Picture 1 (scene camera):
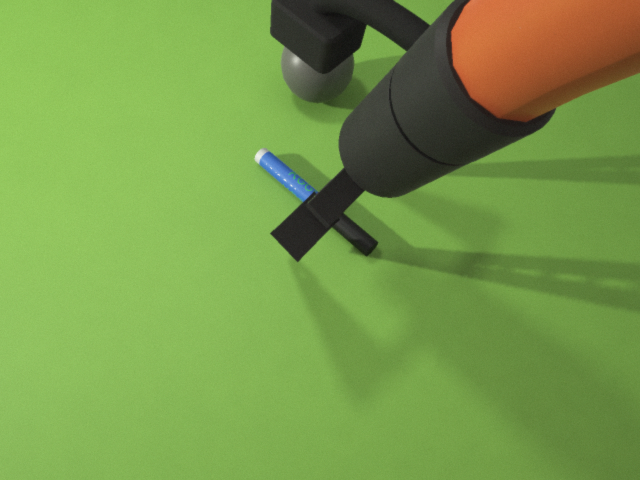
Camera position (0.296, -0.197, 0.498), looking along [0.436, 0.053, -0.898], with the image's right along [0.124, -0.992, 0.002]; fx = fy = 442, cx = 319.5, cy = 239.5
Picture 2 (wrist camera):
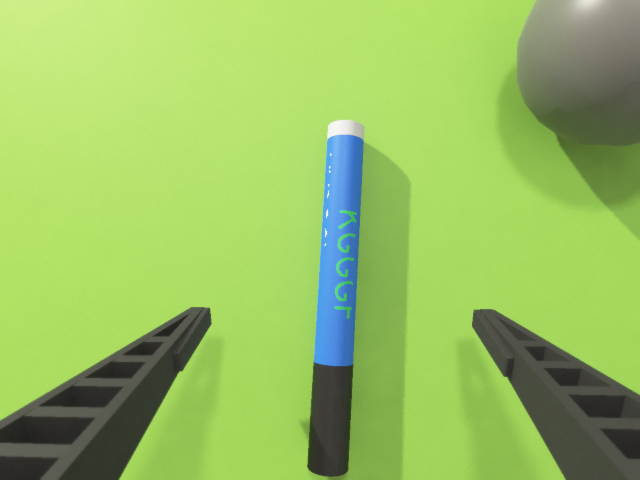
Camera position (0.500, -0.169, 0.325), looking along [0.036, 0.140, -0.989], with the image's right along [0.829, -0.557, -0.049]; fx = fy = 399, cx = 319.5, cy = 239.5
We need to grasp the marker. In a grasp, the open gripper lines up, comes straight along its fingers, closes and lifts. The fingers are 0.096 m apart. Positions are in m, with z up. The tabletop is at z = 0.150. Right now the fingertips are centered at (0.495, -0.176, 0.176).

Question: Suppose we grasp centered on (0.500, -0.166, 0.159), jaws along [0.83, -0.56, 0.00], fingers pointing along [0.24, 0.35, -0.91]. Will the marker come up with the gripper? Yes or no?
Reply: Yes
